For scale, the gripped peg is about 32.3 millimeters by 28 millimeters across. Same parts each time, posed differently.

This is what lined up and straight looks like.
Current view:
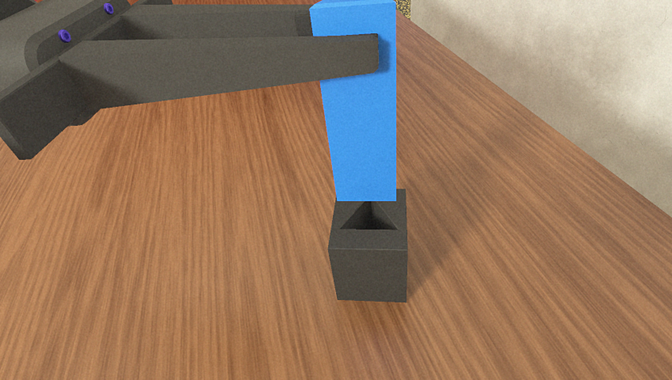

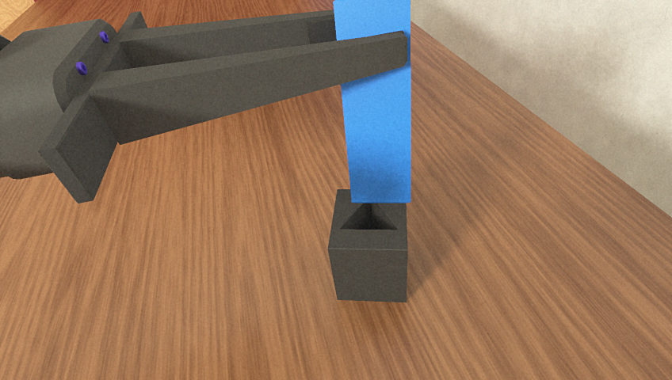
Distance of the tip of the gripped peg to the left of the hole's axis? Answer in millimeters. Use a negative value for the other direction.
-8
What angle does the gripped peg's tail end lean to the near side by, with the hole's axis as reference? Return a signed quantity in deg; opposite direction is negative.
-12
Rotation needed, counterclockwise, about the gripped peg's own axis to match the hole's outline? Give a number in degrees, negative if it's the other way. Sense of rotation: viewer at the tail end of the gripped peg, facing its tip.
1

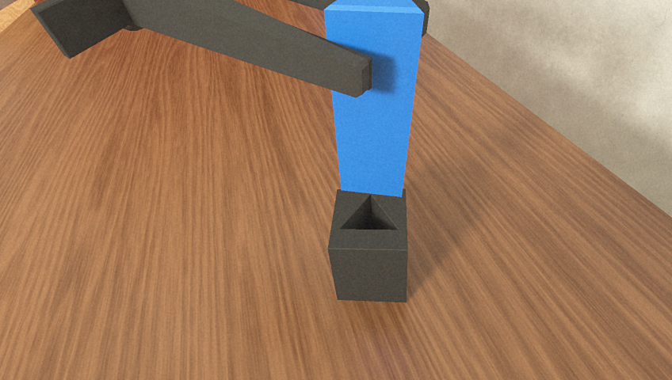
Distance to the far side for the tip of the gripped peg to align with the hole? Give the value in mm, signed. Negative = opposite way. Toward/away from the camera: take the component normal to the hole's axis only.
1
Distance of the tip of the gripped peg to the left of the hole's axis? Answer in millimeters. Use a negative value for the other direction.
-4
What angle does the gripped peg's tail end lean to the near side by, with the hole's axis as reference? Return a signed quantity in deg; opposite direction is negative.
12
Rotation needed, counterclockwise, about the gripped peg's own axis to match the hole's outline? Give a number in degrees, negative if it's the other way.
5

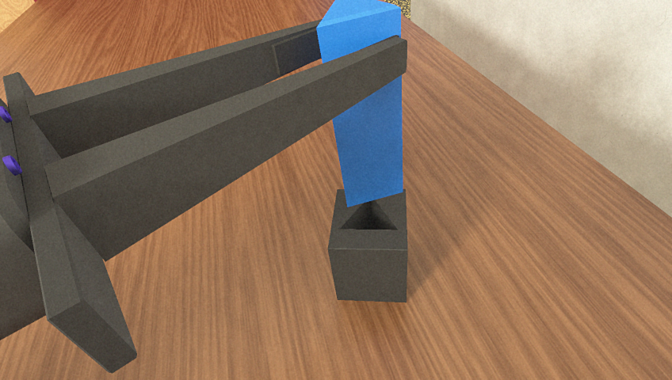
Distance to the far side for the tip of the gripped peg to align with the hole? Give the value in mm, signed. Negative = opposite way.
-3
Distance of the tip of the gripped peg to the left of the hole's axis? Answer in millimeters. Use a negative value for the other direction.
-2
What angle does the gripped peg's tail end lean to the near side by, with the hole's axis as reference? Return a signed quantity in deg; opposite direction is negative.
5
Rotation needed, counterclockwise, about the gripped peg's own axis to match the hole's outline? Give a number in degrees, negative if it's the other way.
-19

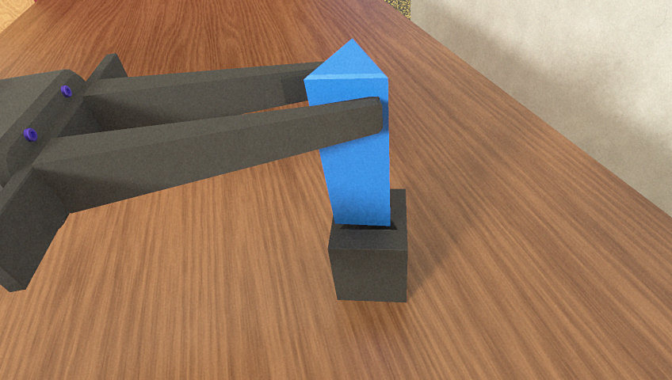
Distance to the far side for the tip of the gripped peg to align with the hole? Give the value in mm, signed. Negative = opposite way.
-1
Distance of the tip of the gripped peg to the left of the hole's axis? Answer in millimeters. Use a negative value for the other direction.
3
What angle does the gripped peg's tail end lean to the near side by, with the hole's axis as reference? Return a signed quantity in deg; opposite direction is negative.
9
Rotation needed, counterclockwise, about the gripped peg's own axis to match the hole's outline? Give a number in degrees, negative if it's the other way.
2
